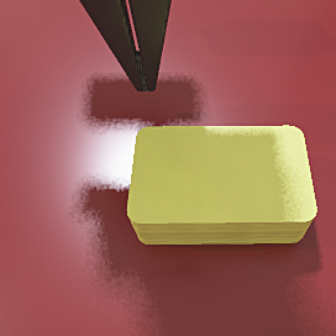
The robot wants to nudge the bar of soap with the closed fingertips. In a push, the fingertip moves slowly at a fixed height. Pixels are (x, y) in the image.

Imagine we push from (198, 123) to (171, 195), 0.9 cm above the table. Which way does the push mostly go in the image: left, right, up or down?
down

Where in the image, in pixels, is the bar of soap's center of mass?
(220, 184)

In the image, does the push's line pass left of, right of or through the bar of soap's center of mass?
Left of it

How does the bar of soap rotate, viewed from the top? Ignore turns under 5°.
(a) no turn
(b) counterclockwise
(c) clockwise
b
